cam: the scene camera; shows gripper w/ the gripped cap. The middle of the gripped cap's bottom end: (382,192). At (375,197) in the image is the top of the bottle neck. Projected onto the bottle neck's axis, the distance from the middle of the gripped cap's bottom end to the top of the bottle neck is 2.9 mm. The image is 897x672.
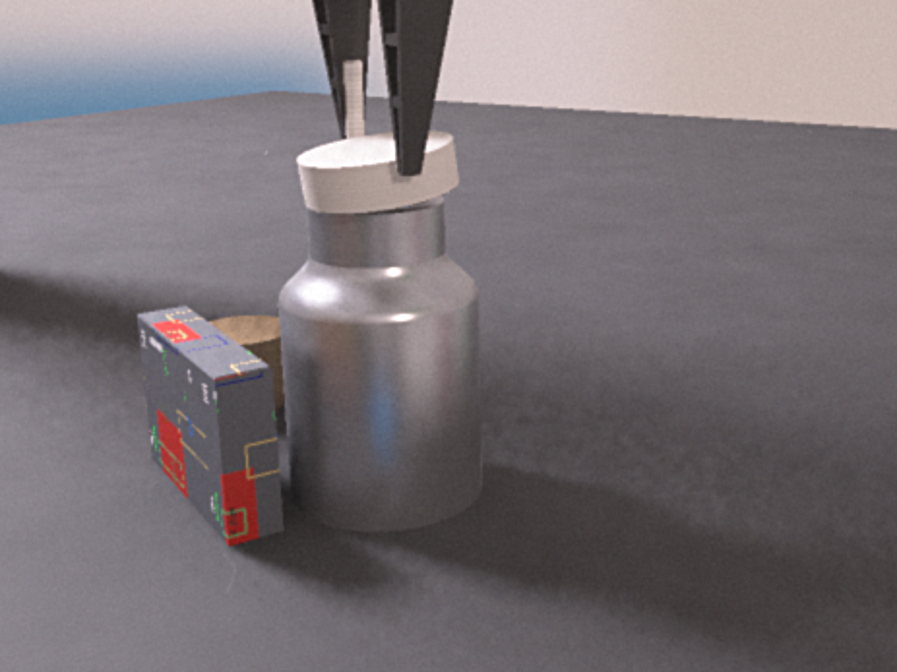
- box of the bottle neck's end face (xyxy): [309, 186, 441, 211]
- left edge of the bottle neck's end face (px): (309,199)
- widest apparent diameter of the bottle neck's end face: 132 px
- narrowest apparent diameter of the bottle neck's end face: 25 px
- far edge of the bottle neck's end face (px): (375,186)
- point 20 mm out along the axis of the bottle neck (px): (372,128)
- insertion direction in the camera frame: [0.00, 0.96, 0.28]
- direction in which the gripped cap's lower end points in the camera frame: [0.12, 0.94, 0.33]
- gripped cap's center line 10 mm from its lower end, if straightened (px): (381,156)
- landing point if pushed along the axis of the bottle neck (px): (383,202)
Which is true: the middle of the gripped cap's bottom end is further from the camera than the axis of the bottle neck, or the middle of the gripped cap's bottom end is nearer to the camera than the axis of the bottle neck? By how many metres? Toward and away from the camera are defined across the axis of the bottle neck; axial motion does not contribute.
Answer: Can't tell exactly from this view: probably between 0.017 m nearer and 0.005 m nearer. A closer look or another angle would help.
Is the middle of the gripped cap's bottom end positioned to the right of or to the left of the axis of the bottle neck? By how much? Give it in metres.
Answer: right, 0.002 m
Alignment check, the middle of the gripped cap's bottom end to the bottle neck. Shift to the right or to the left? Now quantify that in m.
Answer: left, 0.002 m
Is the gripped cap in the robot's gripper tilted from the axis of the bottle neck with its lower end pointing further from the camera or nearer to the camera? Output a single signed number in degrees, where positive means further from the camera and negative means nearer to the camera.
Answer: 2
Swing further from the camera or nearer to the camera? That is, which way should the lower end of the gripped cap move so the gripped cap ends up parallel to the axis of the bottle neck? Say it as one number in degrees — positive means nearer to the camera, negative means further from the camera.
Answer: 2
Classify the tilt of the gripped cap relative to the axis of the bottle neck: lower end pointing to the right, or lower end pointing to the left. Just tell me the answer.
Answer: right
